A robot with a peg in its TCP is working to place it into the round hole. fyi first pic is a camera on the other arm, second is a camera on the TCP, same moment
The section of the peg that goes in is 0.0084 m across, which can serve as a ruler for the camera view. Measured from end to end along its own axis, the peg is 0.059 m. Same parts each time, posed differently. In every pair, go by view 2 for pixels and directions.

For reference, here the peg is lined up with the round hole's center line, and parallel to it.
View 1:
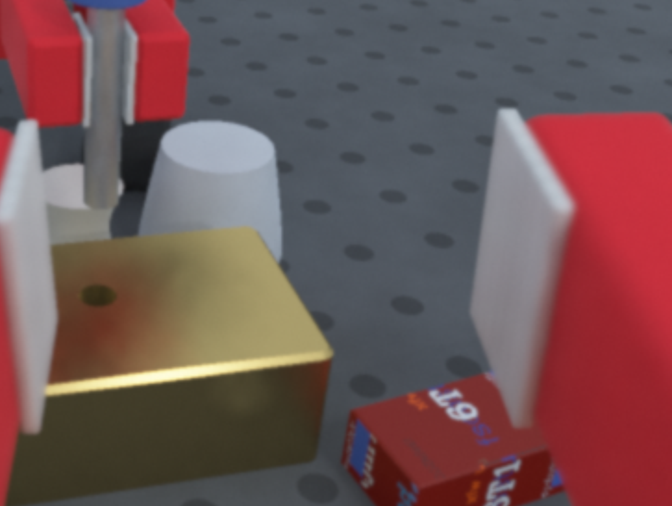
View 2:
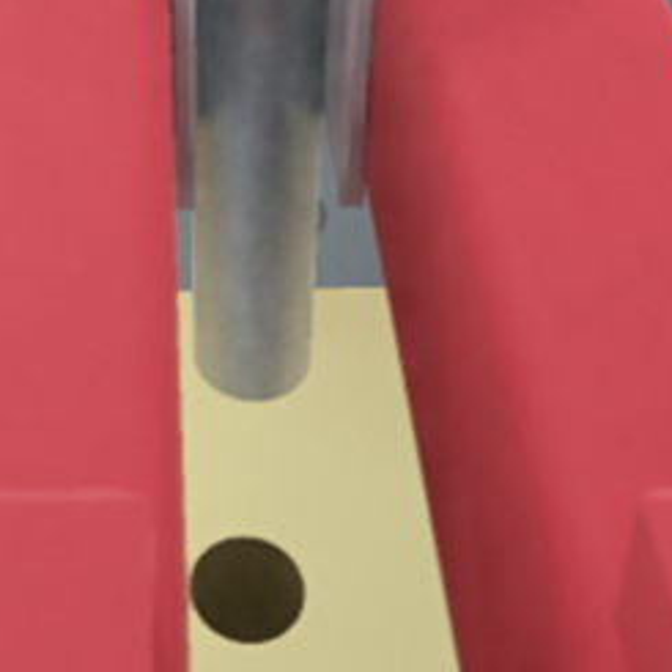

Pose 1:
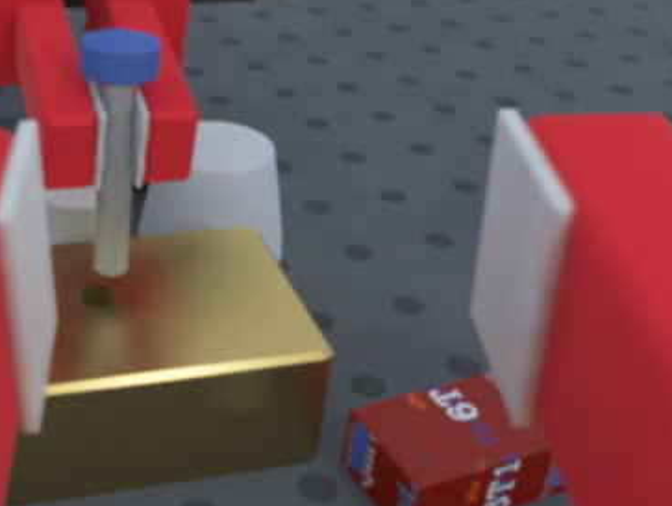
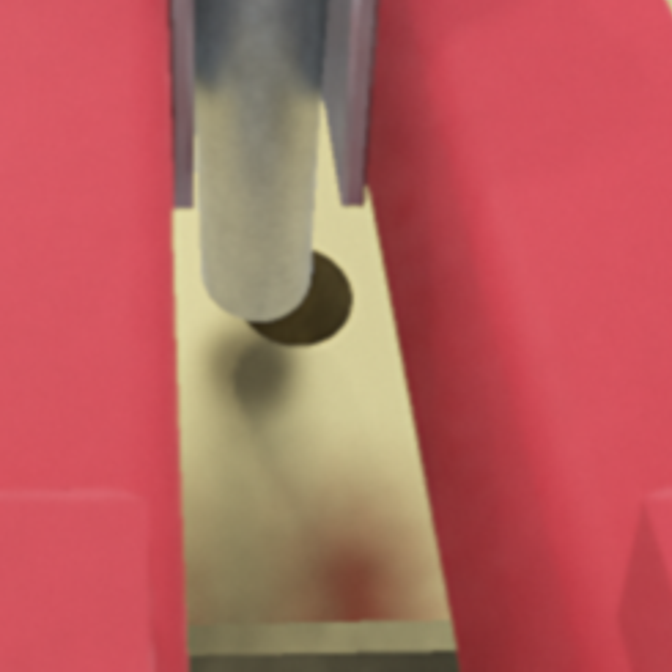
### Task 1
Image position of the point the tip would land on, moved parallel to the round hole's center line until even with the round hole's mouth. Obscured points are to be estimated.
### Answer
[252, 318]
